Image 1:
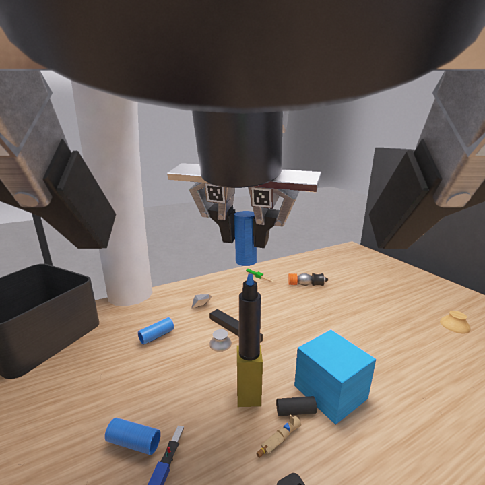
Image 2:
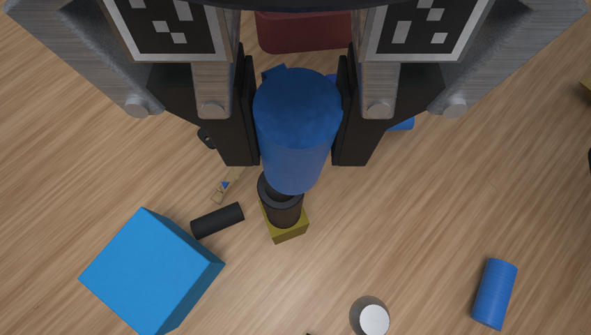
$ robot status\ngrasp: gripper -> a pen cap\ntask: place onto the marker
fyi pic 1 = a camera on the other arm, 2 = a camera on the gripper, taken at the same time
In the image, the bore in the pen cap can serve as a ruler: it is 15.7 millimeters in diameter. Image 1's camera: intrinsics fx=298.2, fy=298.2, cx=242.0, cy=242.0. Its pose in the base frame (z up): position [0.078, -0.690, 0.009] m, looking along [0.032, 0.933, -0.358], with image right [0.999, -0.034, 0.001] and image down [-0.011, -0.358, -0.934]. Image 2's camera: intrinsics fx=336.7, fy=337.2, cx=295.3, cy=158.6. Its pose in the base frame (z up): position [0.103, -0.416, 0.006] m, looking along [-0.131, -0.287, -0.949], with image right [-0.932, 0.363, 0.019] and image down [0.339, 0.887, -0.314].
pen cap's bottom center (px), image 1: (246, 261)
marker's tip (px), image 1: (250, 274)
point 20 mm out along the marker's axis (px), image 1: (250, 254)
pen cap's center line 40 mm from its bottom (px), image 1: (245, 218)
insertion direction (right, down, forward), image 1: [0.00, 0.93, 0.36]
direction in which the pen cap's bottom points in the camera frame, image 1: [0.02, 0.94, 0.35]
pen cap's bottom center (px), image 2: (292, 167)
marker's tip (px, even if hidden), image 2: (279, 171)
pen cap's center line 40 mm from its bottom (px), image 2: (297, 115)
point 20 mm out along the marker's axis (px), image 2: (278, 153)
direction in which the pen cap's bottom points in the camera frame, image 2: [-0.04, 0.31, 0.95]
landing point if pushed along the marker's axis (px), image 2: (291, 176)
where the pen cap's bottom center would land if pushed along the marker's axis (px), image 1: (246, 273)
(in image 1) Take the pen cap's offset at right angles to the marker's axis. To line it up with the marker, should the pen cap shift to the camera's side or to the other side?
the camera's side
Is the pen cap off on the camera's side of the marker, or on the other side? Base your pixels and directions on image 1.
the other side
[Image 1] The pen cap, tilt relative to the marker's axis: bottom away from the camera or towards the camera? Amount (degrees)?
0°
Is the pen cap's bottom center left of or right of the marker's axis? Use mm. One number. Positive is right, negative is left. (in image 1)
-3.6
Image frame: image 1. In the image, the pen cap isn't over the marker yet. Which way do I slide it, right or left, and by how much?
Right, 3.6 mm
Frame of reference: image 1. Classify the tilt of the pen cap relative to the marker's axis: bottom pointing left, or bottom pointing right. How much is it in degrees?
right, 1°
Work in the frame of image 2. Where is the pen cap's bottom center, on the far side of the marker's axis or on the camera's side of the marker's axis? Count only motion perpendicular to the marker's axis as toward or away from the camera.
camera's side
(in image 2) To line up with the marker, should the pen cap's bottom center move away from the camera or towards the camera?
away
